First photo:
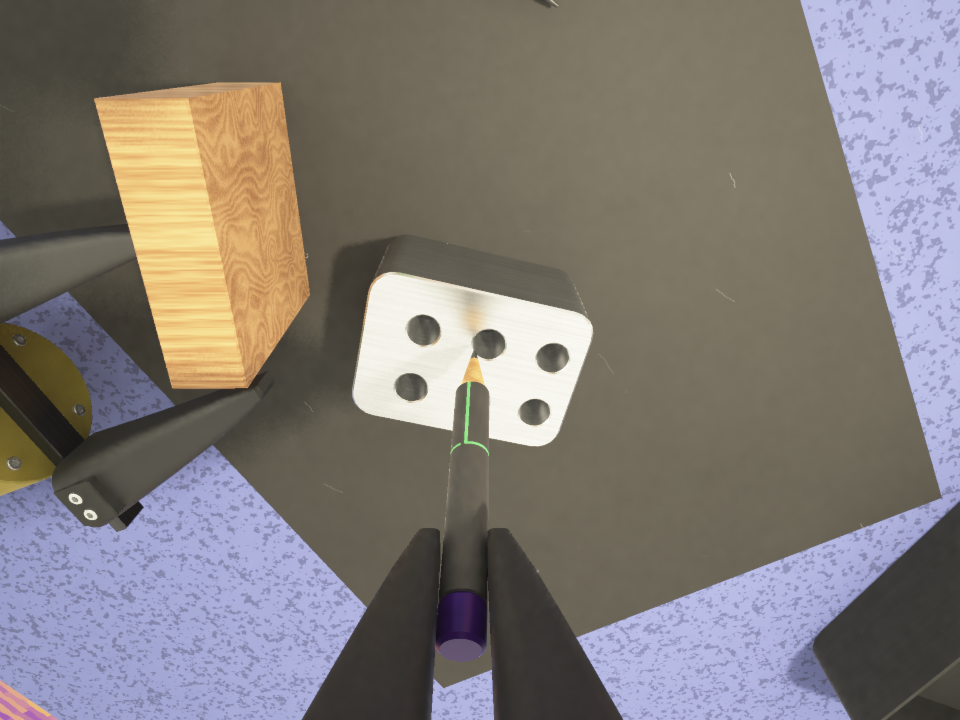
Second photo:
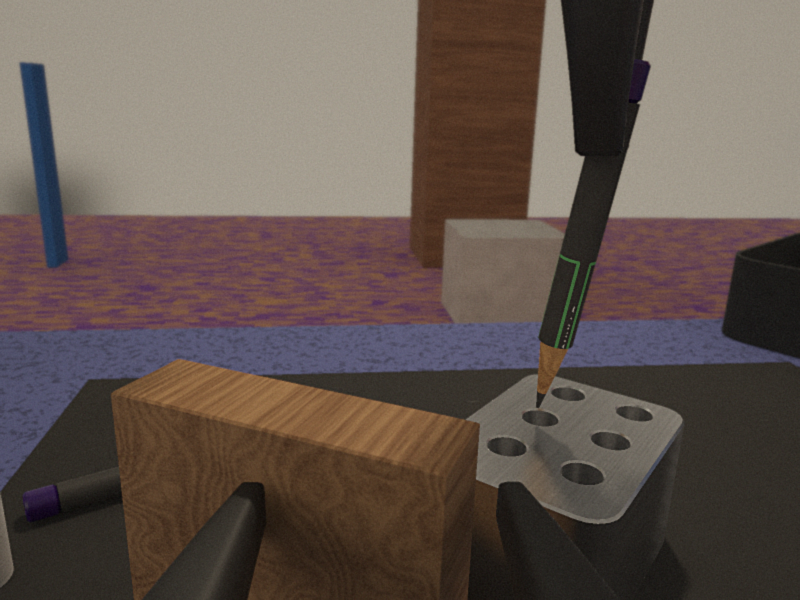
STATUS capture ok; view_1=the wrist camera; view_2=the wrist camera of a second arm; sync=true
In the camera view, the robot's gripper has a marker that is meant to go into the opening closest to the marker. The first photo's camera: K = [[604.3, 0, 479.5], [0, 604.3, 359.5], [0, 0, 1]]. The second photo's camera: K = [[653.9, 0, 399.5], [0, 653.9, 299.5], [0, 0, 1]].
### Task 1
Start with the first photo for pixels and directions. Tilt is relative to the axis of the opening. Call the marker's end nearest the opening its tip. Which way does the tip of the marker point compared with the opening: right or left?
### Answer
Right

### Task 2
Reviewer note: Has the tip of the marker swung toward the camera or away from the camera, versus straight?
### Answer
The tip has swung 8° toward the camera.

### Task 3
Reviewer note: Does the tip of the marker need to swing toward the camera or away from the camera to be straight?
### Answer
The tip needs to swing 8° away from the camera.

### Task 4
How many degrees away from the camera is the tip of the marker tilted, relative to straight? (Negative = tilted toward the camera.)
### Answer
-8°

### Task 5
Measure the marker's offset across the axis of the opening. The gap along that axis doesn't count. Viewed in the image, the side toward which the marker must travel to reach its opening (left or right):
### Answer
Right
